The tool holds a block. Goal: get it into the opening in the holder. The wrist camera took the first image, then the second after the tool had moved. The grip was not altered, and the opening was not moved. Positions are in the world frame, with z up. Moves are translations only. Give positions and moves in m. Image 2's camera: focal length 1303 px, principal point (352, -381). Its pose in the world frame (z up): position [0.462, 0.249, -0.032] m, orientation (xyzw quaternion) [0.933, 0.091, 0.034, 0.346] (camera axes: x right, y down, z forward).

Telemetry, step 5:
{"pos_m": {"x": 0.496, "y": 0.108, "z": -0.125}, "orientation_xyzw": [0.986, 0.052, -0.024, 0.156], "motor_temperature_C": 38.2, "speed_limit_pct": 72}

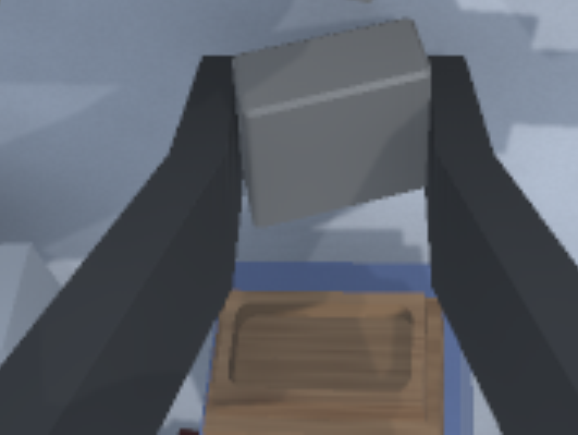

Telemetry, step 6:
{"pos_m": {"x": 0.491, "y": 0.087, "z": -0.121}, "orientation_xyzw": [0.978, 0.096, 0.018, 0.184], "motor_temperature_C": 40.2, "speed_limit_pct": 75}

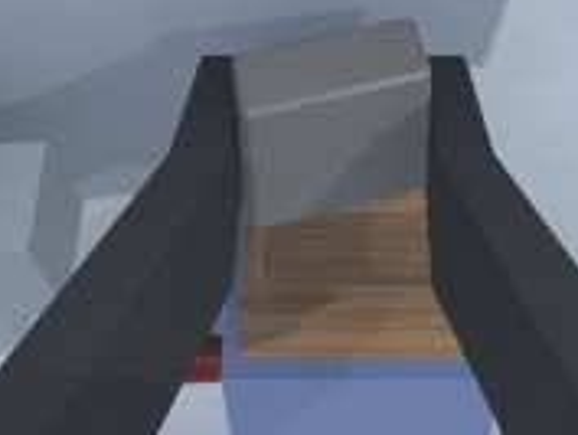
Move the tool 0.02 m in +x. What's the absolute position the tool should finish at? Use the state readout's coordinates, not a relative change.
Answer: {"x": 0.511, "y": 0.087, "z": -0.121}

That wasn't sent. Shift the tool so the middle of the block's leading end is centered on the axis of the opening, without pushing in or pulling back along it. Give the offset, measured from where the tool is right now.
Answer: {"x": 0.004, "y": 0.001, "z": 0.004}

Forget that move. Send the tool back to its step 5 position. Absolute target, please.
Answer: {"x": 0.496, "y": 0.108, "z": -0.125}
